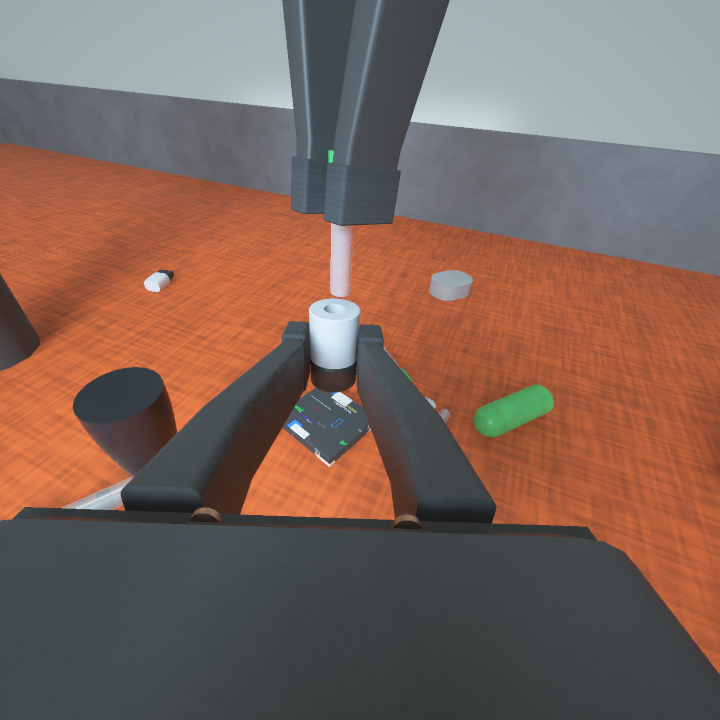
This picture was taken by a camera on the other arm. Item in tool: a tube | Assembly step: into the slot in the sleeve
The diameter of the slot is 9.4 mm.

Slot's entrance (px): (334, 308)
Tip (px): (340, 293)
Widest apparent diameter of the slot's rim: 22 px
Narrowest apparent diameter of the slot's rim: 10 px
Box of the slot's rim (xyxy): [323, 304, 345, 313]
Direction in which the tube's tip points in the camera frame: [-0.04, 0.82, 0.57]
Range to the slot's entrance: 15.3 cm
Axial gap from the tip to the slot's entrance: 6.2 mm
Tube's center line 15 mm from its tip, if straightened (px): (341, 257)
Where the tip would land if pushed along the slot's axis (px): (340, 306)
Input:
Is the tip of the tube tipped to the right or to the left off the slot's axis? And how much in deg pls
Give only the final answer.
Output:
0.3 degrees right
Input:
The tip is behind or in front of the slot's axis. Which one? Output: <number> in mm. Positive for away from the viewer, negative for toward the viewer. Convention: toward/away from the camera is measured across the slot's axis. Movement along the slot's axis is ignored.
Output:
2.1
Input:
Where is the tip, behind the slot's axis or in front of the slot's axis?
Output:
Behind
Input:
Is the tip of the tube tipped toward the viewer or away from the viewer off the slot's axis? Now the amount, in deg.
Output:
0.7 degrees away
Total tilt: 0.8 degrees
